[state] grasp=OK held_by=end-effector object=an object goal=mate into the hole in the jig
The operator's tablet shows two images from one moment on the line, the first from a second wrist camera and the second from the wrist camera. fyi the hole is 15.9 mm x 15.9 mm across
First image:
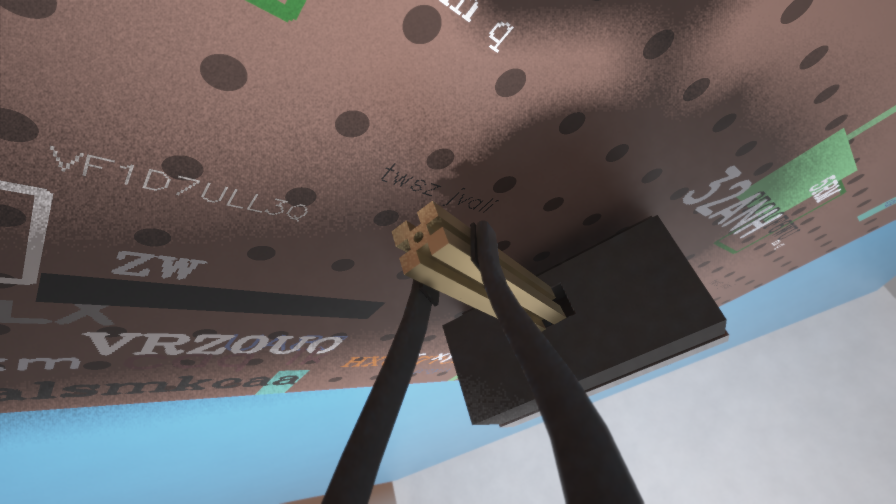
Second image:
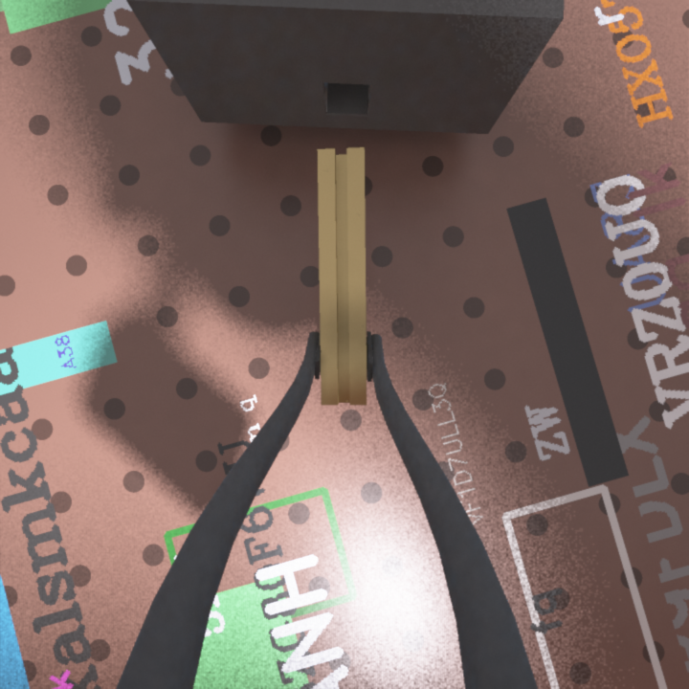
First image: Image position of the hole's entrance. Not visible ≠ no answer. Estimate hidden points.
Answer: [552, 305]

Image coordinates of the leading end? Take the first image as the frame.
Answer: [542, 310]

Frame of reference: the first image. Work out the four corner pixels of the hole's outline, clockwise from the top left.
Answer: [530, 298], [560, 283], [574, 313], [543, 327]

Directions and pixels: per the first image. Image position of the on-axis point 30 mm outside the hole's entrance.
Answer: [530, 289]

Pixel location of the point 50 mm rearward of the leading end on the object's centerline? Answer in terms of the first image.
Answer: [480, 274]

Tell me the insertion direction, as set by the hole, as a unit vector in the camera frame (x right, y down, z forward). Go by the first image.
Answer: [0.49, 0.31, 0.81]

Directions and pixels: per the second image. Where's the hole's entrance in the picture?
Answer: [347, 100]

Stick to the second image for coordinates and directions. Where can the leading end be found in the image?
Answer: [342, 159]

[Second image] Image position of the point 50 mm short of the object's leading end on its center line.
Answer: [344, 307]

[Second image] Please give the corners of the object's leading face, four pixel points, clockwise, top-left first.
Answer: [317, 149], [364, 147], [364, 168], [322, 169]

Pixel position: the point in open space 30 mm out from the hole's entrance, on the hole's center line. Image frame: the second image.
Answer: [343, 181]

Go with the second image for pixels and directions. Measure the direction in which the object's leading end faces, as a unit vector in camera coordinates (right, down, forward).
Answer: [-0.01, -1.00, -0.04]

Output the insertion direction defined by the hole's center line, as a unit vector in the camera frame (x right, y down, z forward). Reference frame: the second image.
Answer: [0.04, -1.00, 0.02]

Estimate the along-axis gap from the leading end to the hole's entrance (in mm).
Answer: 26.8 mm

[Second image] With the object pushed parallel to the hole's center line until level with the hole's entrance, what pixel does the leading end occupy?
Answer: [345, 81]

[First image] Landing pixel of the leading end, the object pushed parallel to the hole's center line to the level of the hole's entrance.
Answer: [561, 322]

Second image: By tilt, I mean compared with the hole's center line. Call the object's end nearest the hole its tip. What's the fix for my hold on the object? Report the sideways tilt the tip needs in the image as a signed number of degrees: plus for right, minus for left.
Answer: 3°

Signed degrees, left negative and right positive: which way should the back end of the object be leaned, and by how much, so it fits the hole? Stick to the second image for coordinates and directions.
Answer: -3°

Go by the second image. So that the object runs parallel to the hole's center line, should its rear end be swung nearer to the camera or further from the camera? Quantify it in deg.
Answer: nearer, 4°

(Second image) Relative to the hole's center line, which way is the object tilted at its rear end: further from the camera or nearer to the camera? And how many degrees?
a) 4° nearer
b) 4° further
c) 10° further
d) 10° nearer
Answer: b

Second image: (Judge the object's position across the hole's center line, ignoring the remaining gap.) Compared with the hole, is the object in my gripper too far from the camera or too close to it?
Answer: It's too close to the camera.

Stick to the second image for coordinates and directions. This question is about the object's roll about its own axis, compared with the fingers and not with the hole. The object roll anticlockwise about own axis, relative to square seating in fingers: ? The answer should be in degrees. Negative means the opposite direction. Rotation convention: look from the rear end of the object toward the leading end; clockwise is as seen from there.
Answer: 3

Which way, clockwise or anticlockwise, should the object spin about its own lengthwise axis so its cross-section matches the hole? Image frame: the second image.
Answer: clockwise

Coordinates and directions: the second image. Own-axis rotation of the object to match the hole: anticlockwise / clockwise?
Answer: clockwise
